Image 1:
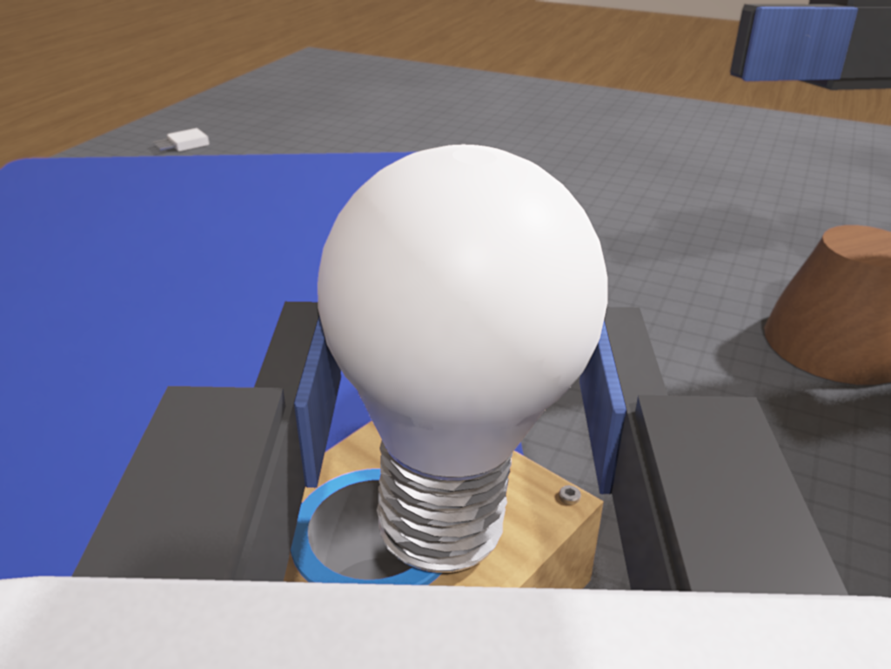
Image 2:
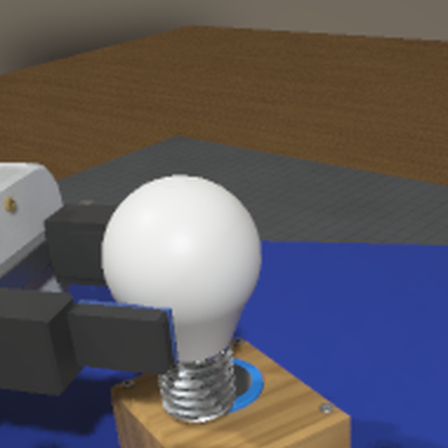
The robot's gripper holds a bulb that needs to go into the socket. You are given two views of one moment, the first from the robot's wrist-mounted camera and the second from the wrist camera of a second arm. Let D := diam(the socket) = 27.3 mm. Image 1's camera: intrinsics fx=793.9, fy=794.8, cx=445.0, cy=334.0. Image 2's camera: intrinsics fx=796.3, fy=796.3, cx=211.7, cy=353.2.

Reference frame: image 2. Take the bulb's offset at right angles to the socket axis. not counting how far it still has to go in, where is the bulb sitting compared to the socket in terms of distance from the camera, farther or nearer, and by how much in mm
nearer, 12 mm

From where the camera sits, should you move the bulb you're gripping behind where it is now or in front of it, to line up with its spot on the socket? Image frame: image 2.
Behind

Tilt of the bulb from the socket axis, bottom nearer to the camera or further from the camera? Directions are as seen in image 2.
Further

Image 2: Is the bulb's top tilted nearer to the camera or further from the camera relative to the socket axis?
Nearer

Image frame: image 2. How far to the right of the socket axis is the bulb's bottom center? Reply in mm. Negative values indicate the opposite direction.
-6

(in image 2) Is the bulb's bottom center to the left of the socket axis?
Yes
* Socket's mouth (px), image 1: (374, 526)
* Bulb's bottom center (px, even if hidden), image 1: (439, 526)
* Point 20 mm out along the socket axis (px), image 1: (369, 454)
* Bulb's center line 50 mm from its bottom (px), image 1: (459, 320)
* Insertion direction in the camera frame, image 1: [0.00, 0.83, 0.56]
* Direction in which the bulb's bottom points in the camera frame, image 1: [-0.07, 0.84, 0.54]
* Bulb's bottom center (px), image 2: (199, 400)
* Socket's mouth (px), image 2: (214, 381)
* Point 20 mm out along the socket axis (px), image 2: (209, 333)
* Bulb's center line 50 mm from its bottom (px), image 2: (183, 273)
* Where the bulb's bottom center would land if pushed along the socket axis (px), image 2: (199, 403)
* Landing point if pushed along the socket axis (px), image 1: (439, 529)
